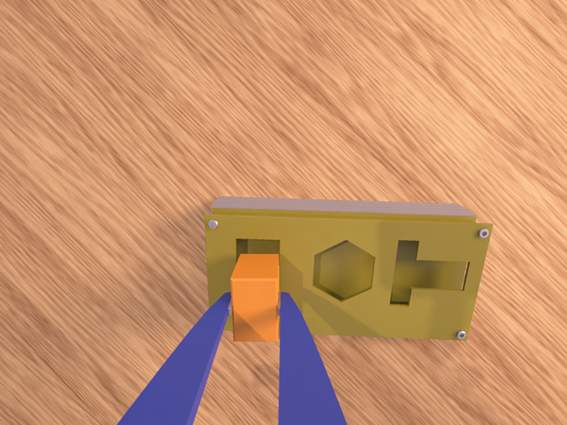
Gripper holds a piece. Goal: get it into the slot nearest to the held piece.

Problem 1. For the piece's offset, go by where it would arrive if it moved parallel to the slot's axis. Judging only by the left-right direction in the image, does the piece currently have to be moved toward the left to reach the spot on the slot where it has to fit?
Yes

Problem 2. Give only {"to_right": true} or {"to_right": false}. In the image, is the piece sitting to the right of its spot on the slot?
{"to_right": true}

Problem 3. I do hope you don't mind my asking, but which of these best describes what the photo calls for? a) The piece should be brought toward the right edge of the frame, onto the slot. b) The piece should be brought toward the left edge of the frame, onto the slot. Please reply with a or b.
b

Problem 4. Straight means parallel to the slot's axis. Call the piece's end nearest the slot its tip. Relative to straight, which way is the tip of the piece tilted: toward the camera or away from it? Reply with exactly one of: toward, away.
away

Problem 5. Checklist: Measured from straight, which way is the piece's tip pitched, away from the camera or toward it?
The tip is pitched 2° away from the camera.

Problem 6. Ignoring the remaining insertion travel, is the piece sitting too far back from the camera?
Yes.
